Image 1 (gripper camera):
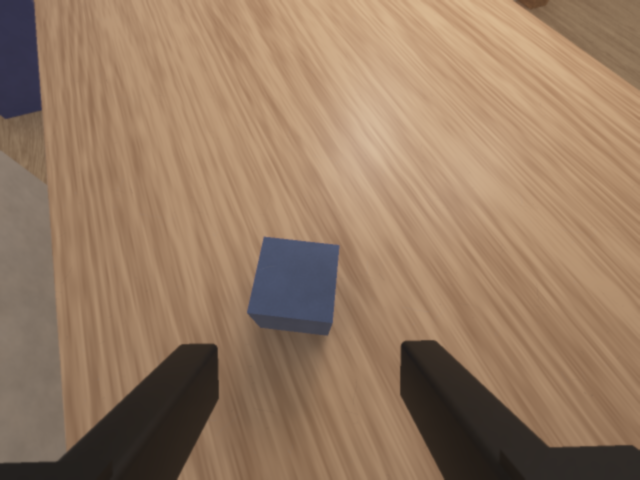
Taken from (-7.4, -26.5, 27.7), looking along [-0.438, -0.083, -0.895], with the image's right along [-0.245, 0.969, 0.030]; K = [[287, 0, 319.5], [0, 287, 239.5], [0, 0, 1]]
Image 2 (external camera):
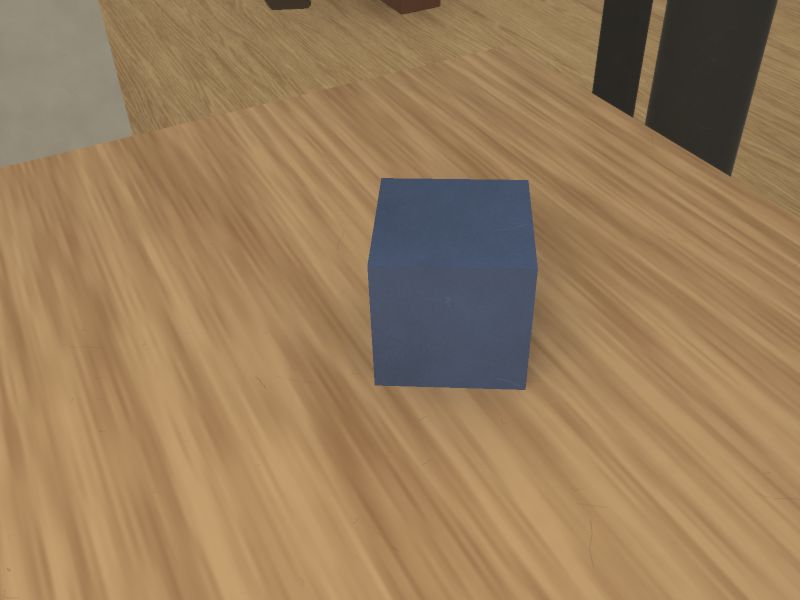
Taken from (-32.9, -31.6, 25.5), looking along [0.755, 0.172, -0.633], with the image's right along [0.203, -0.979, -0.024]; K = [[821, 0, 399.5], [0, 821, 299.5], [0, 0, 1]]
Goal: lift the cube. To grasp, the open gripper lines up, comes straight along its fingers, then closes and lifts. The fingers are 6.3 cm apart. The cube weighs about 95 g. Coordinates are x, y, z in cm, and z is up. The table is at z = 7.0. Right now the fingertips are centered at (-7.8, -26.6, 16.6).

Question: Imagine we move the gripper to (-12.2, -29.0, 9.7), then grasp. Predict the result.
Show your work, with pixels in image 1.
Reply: Open fingertips: (241, 291) and (340, 290)
Their height above the table: 2.7 cm
Way in: clear.
The fingers overlap it by 2.9 cm from their tips.
Width at the pads: 5.0 cm
Once gripped, the pads press on it head-on.
Weight: about 95 g
Center of mass: (297, 288)
The pads can hold that.
Answer: It's held firmly, and lifts cleanly.

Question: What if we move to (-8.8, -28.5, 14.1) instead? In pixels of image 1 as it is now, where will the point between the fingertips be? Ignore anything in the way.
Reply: (274, 337)

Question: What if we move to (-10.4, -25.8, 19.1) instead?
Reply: (356, 284)
